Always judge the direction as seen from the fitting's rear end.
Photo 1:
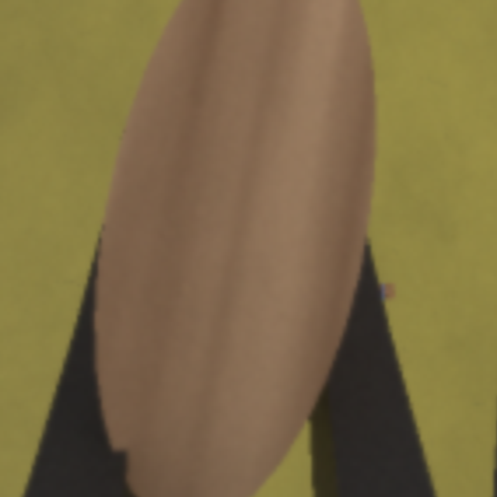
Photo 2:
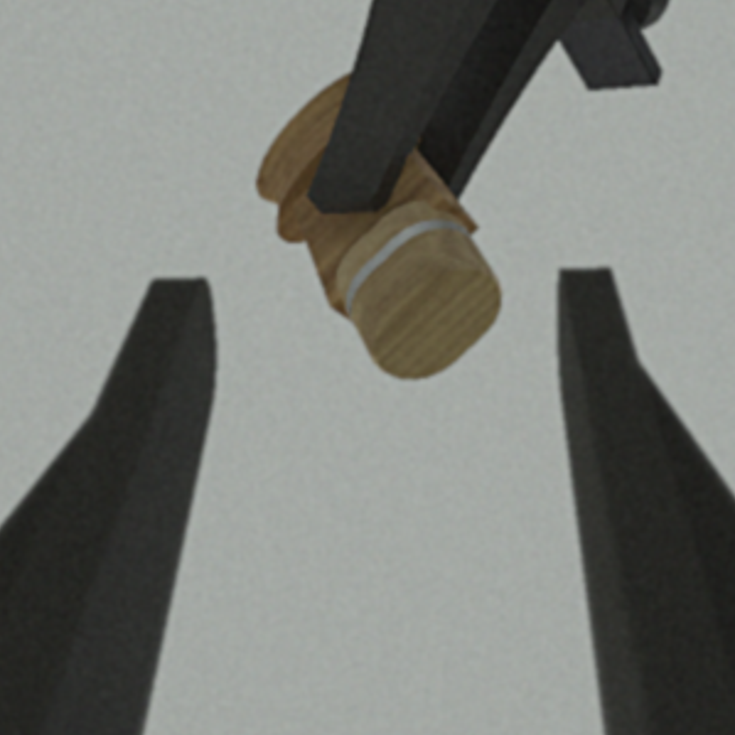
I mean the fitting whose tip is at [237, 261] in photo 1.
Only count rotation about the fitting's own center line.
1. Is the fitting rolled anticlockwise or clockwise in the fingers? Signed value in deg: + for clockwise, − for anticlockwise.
11.4
